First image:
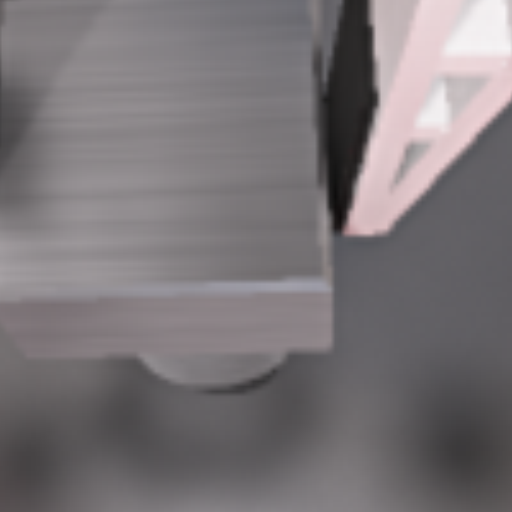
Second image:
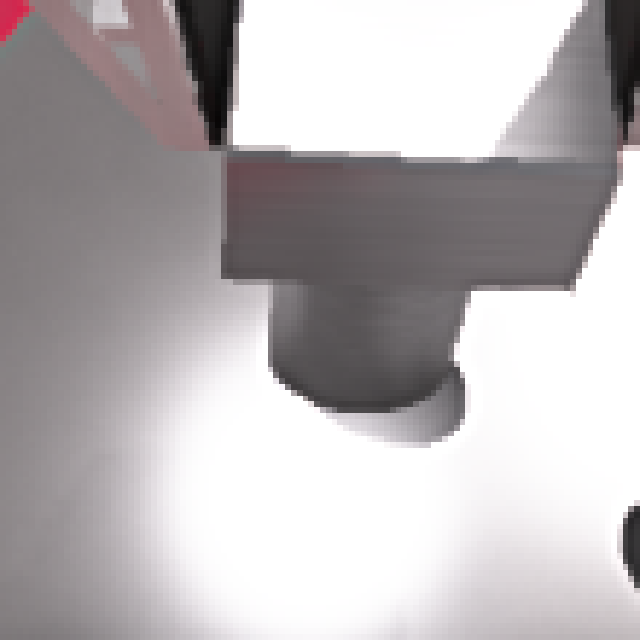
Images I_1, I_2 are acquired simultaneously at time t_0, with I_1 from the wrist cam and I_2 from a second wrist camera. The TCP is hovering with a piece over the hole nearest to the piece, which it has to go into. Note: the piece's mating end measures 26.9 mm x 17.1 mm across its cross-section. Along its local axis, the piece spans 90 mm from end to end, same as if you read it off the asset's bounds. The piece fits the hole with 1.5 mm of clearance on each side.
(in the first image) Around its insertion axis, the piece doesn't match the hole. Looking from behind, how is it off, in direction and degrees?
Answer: Counter-clockwise by 30°
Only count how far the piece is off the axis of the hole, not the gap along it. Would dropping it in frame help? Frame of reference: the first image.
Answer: No
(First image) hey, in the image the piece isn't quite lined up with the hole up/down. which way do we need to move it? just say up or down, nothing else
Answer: up
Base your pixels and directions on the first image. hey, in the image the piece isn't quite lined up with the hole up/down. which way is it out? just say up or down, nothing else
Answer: down
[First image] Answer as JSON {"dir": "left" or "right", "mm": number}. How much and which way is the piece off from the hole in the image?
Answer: {"dir": "right", "mm": 2.2}
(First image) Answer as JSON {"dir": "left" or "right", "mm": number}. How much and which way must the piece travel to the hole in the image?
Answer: {"dir": "left", "mm": 2.2}
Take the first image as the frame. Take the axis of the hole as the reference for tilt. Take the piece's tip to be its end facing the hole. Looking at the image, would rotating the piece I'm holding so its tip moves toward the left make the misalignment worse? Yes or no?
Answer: No
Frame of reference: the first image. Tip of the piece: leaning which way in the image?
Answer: Right
